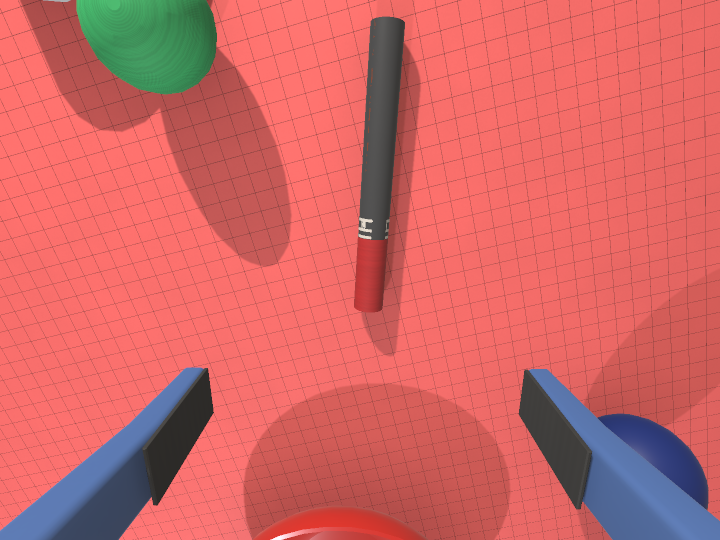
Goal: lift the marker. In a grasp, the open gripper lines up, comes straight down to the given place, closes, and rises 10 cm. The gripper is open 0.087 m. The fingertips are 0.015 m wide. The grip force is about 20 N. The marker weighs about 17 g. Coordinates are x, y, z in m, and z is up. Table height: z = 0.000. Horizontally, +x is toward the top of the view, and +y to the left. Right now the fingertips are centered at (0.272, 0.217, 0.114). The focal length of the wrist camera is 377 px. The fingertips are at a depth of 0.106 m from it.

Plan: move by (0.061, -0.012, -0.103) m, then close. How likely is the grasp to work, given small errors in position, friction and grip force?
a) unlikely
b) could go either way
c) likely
b
